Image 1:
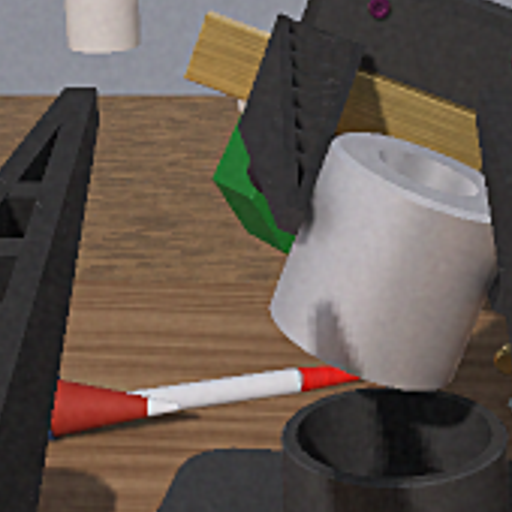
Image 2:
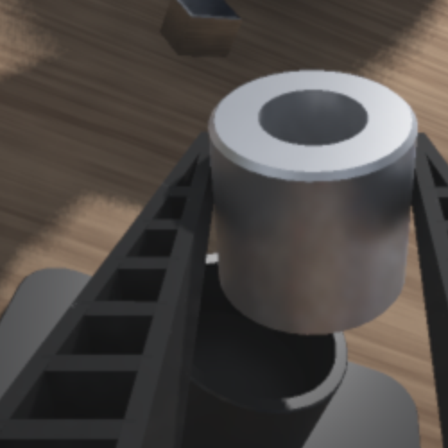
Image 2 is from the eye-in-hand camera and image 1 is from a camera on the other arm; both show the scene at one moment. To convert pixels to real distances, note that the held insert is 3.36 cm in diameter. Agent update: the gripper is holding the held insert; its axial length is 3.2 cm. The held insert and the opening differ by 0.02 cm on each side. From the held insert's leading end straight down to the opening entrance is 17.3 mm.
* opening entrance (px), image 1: (393, 431)
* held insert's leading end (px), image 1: (362, 337)
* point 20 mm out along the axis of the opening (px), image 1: (391, 322)
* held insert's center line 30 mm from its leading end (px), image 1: (425, 180)
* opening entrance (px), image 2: (253, 324)
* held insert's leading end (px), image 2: (312, 266)
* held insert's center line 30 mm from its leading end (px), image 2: (313, 124)
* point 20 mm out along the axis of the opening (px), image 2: (292, 247)
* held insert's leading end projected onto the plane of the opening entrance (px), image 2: (278, 331)
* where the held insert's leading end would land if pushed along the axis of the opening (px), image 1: (364, 431)
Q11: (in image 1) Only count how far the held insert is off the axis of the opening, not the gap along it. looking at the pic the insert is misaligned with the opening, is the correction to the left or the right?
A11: to the right
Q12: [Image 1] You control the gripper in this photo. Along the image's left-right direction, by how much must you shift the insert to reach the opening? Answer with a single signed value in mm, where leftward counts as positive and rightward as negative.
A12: -5.0 mm
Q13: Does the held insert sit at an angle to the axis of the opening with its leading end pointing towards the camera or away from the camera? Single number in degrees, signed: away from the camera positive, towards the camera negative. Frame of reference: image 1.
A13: 0.8
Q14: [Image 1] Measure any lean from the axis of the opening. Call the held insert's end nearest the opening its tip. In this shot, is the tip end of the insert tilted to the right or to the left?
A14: It's tilted to the left.
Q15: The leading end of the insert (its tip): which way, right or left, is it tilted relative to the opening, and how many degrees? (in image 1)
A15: Left, 21.8°
